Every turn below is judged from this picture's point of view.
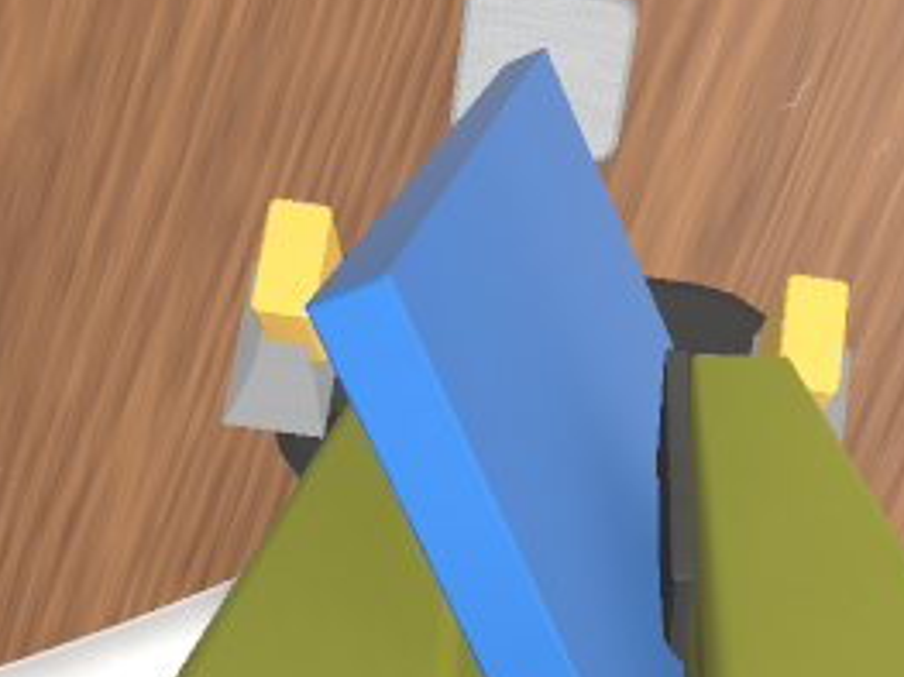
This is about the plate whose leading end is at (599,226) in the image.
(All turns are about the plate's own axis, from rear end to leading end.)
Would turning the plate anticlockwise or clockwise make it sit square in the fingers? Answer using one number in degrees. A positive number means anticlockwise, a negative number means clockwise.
-24
